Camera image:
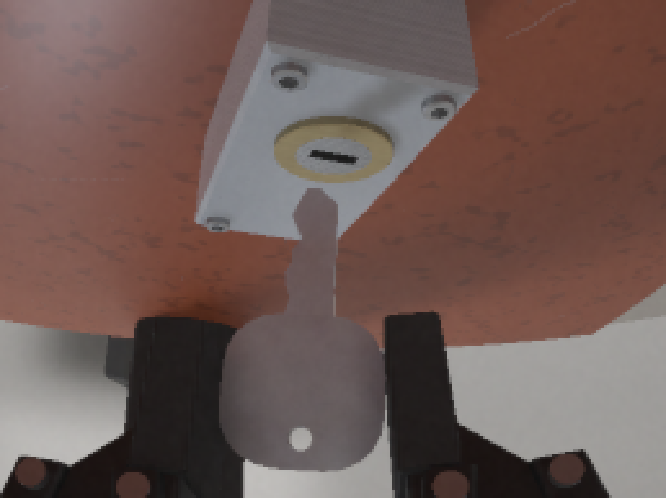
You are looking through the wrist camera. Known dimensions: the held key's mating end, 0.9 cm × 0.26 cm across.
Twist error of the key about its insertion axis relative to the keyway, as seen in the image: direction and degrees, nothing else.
counterclockwise 22°
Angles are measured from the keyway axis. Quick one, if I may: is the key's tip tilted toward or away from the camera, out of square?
Toward
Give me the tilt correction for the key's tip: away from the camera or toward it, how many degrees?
Away from the camera, 2°
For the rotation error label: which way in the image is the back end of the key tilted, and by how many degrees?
Left, 2°
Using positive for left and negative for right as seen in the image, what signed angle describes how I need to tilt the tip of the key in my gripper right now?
2°
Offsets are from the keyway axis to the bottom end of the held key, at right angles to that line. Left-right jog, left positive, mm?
-3.6 mm
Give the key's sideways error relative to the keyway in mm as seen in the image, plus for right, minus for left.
-3.6 mm
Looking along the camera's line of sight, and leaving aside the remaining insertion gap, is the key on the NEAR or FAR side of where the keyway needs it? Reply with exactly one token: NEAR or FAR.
NEAR
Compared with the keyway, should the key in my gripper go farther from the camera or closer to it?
It should go farther from the camera.
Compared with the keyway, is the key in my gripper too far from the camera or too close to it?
It's too close to the camera.
